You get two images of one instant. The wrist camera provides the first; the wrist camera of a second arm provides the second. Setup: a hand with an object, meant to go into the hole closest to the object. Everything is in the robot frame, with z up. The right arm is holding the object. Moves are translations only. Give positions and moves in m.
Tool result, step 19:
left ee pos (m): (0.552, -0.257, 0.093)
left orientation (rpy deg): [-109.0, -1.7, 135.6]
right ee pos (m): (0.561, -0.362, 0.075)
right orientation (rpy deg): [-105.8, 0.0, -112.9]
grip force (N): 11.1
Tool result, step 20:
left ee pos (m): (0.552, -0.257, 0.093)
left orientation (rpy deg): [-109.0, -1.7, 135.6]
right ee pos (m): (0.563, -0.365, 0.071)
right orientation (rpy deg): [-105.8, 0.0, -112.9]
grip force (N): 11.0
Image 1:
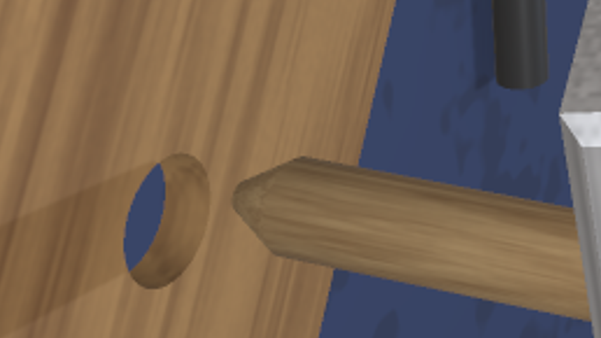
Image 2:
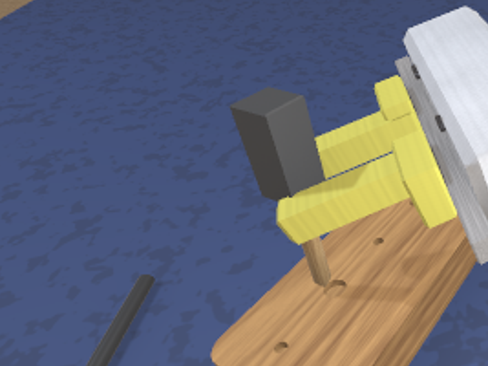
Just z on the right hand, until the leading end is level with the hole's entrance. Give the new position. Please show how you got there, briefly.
Now at (0.563, -0.365, 0.071)
Move by (0.000, 0.000, -0.003)
x: 0.563 + 0.000 = 0.563
y: -0.365 + 0.000 = -0.365
z: 0.071 - 0.003 = 0.068
Answer: (0.563, -0.365, 0.068)

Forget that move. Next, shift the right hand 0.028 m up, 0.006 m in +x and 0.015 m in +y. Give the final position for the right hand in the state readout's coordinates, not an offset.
(0.569, -0.350, 0.099)
